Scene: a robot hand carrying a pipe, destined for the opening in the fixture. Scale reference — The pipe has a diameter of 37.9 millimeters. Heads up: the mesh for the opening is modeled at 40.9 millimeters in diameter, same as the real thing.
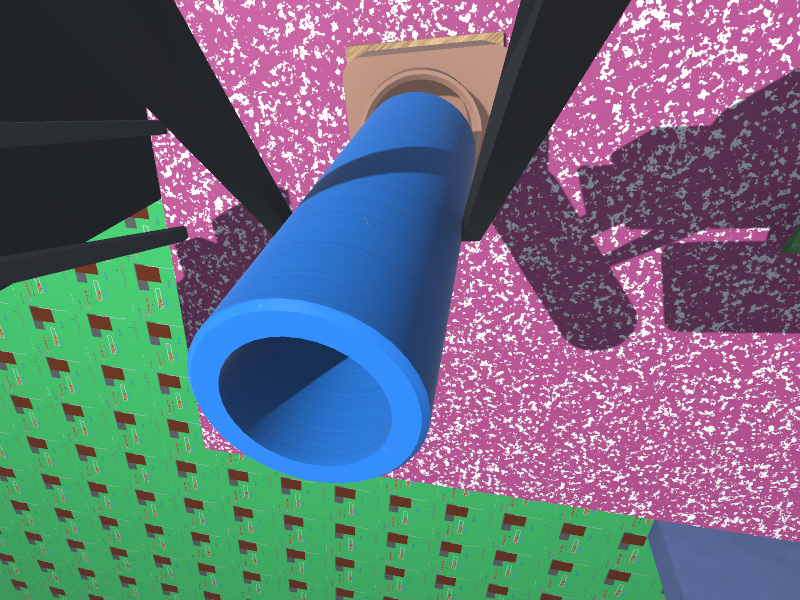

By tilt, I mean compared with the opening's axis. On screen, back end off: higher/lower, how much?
Lower, 6.5°

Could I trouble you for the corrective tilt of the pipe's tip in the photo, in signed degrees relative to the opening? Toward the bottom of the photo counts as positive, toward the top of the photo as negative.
+6.5°

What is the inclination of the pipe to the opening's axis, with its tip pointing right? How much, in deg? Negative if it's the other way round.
+9.2

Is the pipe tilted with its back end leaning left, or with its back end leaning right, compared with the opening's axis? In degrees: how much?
Left, 9.2°

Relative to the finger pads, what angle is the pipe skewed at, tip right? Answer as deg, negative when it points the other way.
+9.2

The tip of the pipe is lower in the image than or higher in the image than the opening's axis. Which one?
Higher

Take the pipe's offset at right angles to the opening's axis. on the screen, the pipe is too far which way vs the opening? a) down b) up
b
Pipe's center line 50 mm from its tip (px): [387, 219]
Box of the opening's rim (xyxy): [368, 80, 472, 186]
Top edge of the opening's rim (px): [421, 79]
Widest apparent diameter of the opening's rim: 107 px
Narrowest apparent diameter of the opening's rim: 103 px
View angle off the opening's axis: 11.0°

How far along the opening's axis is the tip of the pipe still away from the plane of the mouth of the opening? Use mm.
Hard to tell when looking along the axis: probably 20 to 42 mm. A side view would settle it.
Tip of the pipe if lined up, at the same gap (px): [422, 158]
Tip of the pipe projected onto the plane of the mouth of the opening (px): [416, 130]
